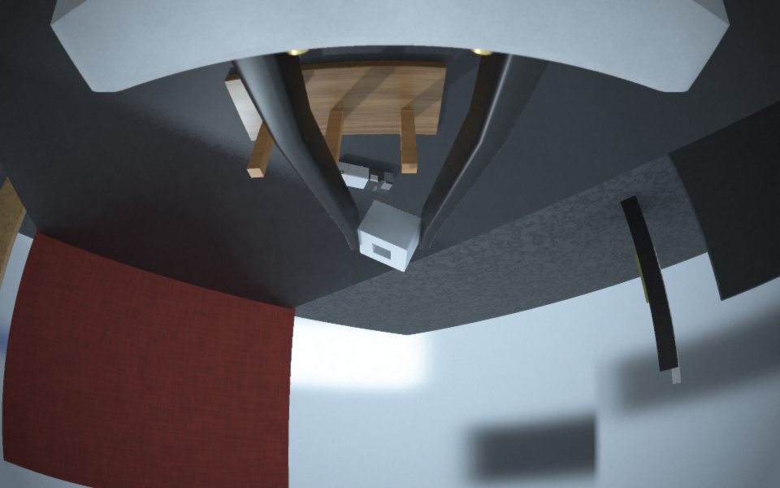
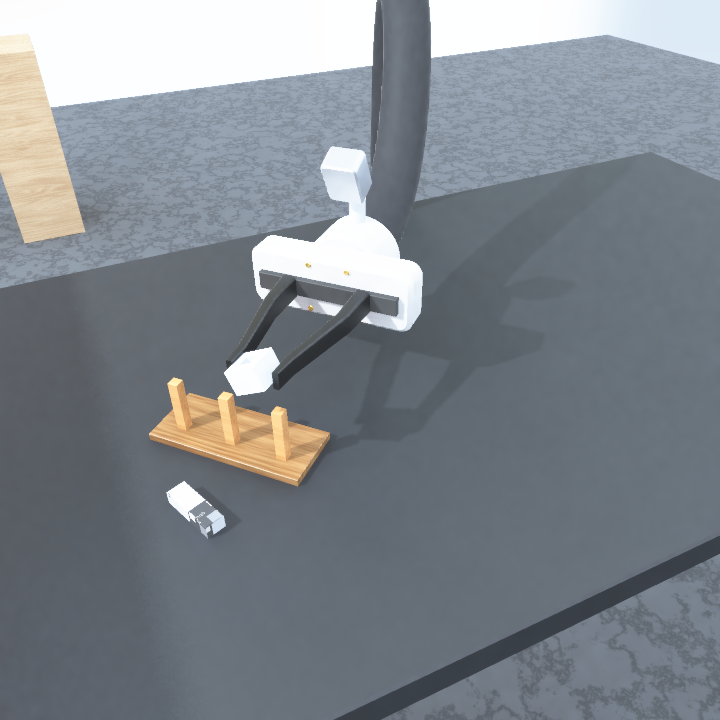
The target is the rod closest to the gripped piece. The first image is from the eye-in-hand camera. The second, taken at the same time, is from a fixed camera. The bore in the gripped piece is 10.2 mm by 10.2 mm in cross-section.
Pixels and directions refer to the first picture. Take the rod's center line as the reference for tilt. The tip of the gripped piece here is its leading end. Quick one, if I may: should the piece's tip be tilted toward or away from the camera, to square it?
Toward

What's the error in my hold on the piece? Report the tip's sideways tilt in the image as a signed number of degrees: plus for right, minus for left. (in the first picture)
25°

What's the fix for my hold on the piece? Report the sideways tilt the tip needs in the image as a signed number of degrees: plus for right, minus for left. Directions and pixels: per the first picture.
-25°

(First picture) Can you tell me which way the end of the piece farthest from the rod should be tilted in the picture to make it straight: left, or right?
Right

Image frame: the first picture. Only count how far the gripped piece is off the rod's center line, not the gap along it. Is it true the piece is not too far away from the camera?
No

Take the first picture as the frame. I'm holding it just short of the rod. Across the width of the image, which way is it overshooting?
To the left.
